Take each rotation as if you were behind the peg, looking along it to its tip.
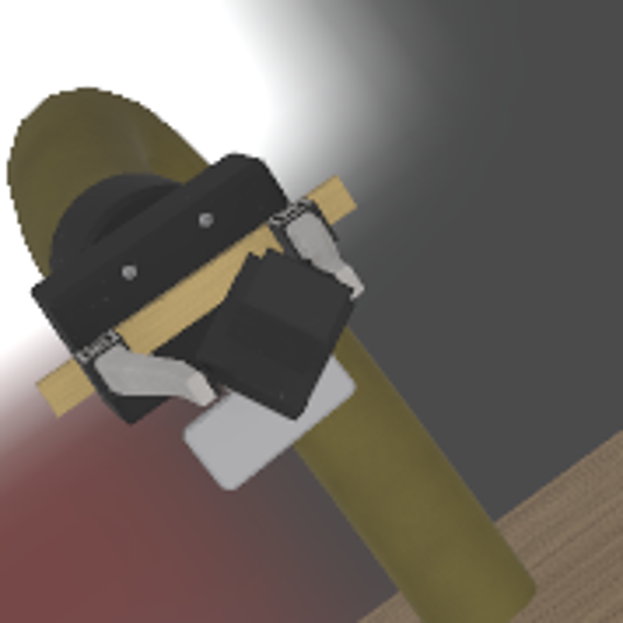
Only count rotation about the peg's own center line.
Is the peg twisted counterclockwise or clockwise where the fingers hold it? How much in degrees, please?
clockwise, 28°

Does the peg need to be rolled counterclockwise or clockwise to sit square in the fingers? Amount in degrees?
counterclockwise, 28°
